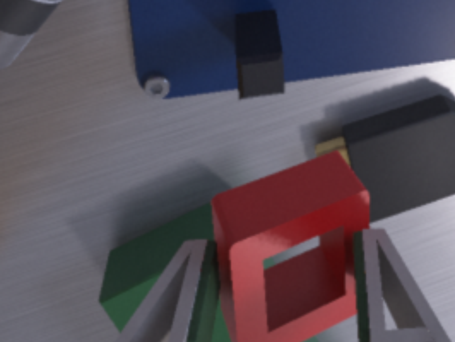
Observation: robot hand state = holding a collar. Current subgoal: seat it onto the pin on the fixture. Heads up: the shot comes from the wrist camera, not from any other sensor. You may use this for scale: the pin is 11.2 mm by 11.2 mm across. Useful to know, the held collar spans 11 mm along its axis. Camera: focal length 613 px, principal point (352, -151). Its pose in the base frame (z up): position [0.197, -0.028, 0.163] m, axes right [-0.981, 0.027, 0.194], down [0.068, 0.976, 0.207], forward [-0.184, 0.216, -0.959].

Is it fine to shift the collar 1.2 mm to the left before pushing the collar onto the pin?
No. Swing the collar's tail end 16 deg to the left, pivoting on its leading end. Then make that move, and guide it straight on.
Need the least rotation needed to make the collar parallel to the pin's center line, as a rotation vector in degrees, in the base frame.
[-1, 16, 0]
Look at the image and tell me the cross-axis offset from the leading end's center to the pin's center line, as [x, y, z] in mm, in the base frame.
[1.2, -0.1, 0.0]
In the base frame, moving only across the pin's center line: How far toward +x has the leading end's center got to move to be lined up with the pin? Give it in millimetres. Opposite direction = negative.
+1.2
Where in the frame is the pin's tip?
(261, 79)
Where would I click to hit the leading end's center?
(281, 228)
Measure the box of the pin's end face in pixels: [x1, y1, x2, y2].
[241, 60, 279, 97]
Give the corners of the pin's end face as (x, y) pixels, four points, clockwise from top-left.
(241, 65), (278, 60), (279, 92), (244, 97)
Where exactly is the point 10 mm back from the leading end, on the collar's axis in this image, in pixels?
(304, 273)
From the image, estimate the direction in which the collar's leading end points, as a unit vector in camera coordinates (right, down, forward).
[-0.45, -0.17, 0.88]
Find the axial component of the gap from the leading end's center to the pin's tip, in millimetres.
45.0 mm
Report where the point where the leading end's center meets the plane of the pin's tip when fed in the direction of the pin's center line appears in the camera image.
(266, 78)
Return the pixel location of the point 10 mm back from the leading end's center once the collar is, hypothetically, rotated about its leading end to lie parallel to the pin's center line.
(286, 279)
